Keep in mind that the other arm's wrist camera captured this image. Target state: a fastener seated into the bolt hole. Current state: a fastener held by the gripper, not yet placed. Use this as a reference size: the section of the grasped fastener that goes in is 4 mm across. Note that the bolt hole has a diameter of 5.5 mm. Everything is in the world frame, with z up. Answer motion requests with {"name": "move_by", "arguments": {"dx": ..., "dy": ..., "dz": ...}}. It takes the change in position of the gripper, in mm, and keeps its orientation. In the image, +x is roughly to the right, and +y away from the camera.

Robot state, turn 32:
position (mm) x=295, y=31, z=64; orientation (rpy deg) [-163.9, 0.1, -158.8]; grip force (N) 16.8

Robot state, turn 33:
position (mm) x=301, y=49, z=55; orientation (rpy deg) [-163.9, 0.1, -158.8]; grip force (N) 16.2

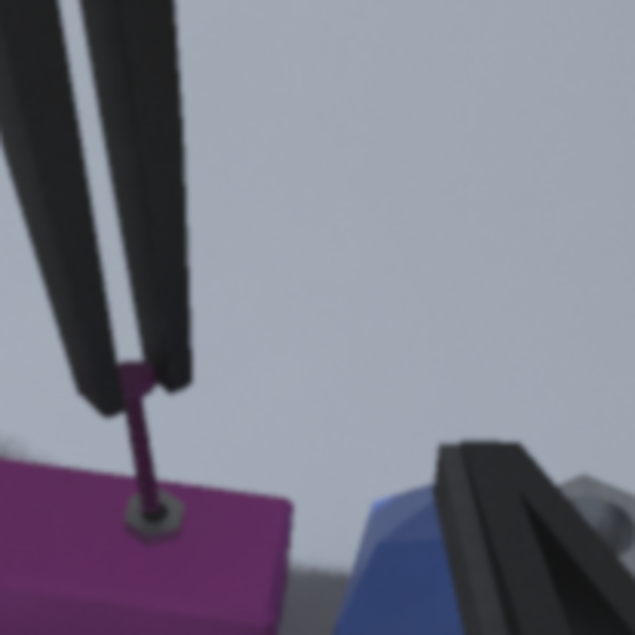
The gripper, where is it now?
x=301, y=49, z=55
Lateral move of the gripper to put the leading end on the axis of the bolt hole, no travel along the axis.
{"name": "move_by", "arguments": {"dx": 1, "dy": 0, "dz": 0}}
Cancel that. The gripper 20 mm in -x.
{"name": "move_by", "arguments": {"dx": -20, "dy": 0, "dz": 0}}
